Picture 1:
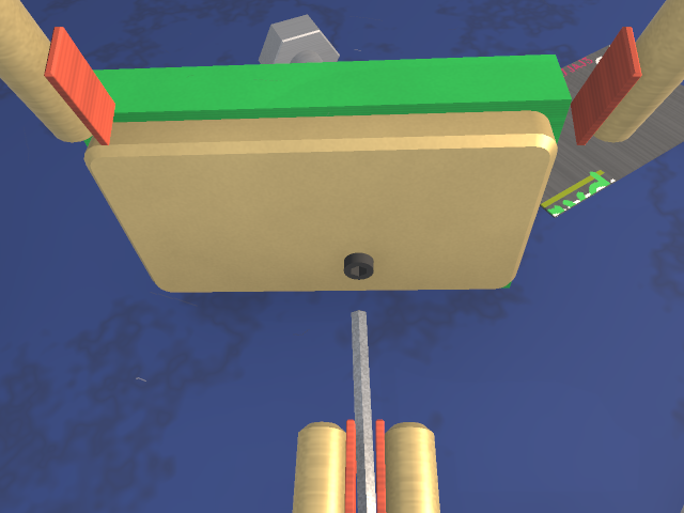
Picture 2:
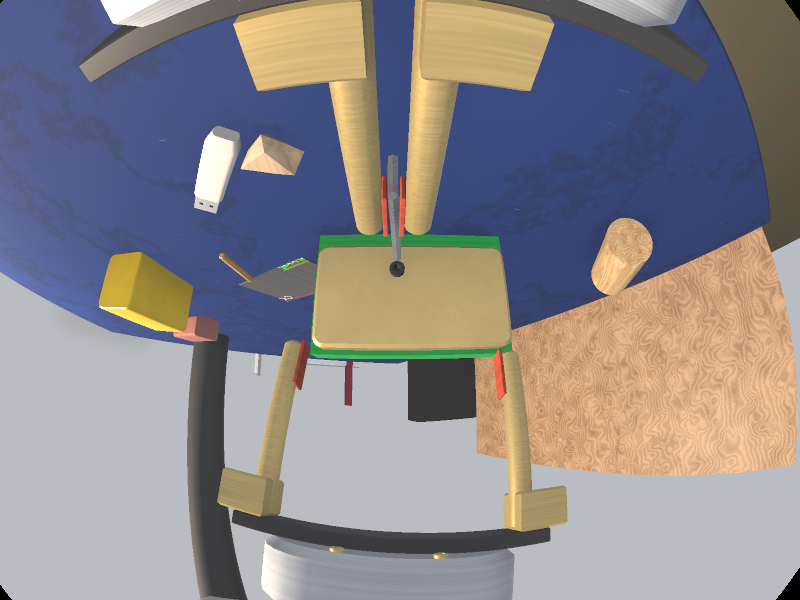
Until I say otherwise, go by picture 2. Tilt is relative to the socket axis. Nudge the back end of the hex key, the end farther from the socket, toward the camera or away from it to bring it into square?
Toward the camera
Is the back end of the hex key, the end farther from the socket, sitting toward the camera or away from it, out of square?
Away from it
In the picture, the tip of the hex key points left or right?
right
